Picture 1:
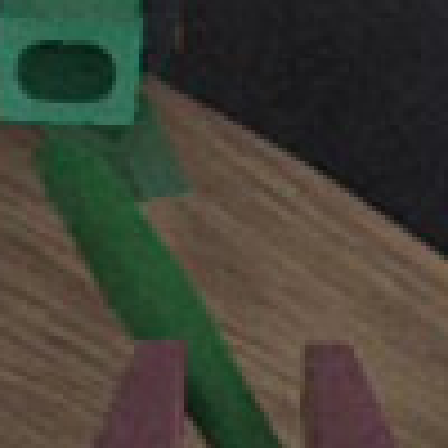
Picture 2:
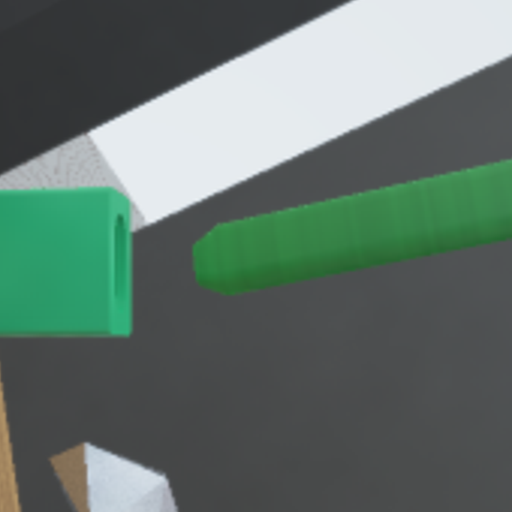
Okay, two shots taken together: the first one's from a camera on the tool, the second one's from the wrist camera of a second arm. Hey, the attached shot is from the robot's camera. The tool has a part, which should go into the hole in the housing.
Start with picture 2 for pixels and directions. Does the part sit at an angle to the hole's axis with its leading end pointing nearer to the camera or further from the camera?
further

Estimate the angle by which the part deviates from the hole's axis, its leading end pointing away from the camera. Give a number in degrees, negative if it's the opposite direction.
7

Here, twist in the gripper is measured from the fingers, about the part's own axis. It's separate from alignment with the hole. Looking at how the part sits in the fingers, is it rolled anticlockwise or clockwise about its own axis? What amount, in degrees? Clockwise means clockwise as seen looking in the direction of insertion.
clockwise, 19°

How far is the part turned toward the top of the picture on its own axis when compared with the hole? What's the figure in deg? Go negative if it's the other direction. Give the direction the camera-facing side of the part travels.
16

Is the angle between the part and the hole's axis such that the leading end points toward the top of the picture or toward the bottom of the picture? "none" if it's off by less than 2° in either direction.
down

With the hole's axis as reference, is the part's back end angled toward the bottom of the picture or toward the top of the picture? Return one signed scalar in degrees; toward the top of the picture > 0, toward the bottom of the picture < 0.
11

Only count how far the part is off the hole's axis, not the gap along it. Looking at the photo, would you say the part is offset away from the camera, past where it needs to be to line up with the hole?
Yes

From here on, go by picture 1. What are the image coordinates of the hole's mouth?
[66, 72]

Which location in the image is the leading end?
[63, 156]

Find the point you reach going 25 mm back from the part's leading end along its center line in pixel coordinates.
[97, 209]

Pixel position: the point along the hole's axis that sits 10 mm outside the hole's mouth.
[64, 98]

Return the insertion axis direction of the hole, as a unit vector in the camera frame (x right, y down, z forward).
[-0.02, -0.51, 0.86]

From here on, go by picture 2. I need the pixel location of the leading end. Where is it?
[197, 265]

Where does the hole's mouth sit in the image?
[120, 263]

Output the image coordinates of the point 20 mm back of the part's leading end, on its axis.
[332, 236]

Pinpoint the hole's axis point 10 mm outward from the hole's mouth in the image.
[190, 262]

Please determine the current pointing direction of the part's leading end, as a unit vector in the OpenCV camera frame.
[-0.92, 0.18, 0.34]

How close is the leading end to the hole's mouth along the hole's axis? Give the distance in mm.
10 mm

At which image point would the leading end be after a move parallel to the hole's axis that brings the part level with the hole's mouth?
[132, 266]

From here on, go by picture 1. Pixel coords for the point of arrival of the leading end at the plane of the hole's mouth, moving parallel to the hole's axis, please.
[64, 129]

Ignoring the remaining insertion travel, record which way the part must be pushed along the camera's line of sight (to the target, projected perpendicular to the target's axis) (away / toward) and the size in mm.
Toward, 8 mm

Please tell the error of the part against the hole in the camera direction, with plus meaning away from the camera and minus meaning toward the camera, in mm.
+8 mm
